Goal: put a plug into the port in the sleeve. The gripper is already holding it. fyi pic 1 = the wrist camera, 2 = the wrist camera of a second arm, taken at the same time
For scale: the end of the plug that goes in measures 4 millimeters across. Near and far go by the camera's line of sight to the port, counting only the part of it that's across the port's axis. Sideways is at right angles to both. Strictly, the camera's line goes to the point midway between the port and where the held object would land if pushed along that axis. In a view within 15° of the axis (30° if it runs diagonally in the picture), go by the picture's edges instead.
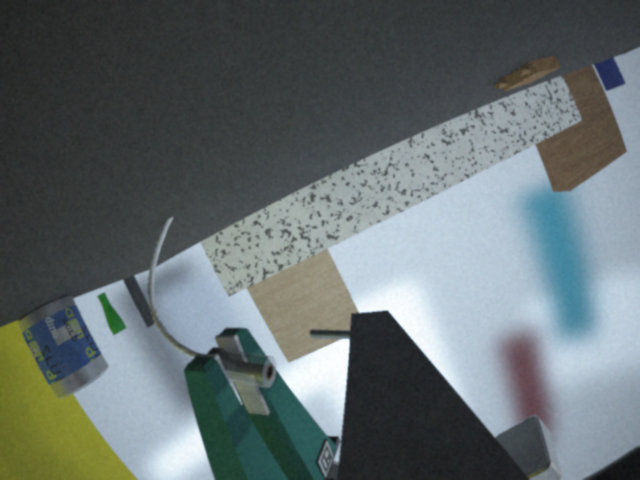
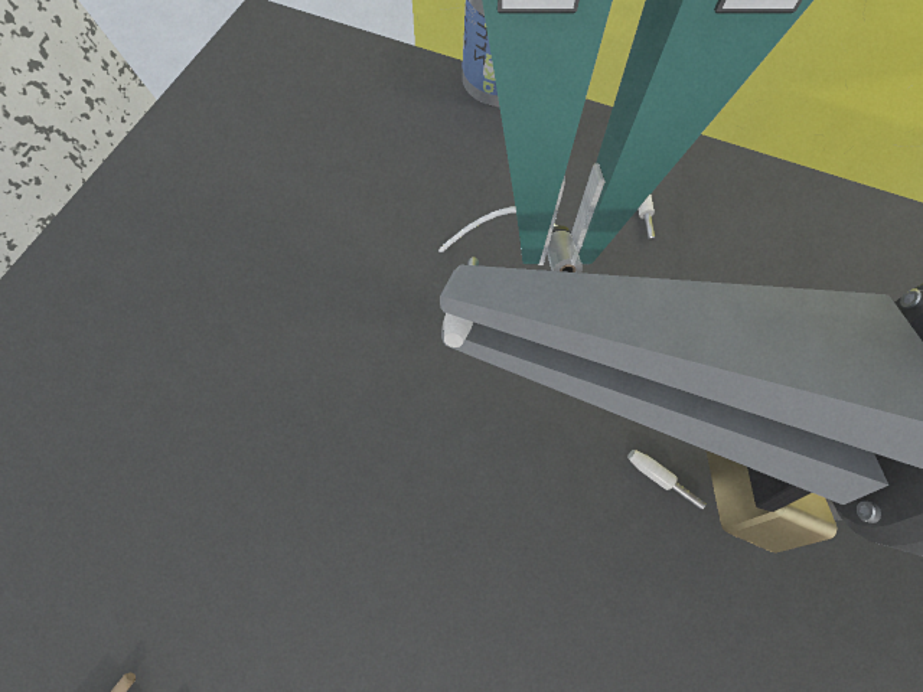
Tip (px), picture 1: (309, 333)
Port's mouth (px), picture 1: (269, 372)
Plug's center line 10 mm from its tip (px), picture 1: (333, 334)
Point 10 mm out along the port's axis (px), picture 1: (297, 376)
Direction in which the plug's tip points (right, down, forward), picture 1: [-0.99, 0.00, 0.13]
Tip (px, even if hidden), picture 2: (473, 261)
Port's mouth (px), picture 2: (567, 271)
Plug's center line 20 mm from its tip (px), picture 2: (464, 295)
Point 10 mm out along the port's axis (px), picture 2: (572, 288)
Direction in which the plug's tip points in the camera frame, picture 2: [0.16, -0.71, 0.69]
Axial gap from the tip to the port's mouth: 2 mm
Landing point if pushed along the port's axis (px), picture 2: (473, 257)
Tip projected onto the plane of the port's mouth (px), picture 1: (304, 333)
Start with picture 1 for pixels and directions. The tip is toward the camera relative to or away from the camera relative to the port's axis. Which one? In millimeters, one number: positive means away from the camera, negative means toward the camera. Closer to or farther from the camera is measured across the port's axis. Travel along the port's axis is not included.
31
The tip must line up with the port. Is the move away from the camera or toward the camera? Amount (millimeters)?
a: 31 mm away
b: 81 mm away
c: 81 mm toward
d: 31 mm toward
d
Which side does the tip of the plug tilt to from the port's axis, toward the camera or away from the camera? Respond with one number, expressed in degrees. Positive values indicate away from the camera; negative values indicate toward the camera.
-9
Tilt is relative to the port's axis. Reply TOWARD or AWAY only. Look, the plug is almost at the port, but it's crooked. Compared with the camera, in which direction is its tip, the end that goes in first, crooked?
TOWARD
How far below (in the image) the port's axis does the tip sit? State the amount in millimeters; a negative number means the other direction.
-17
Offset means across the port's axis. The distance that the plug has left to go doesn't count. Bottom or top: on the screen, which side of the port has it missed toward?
top
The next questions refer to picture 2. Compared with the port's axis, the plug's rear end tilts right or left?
Left
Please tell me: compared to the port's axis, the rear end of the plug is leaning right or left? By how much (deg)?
8° left
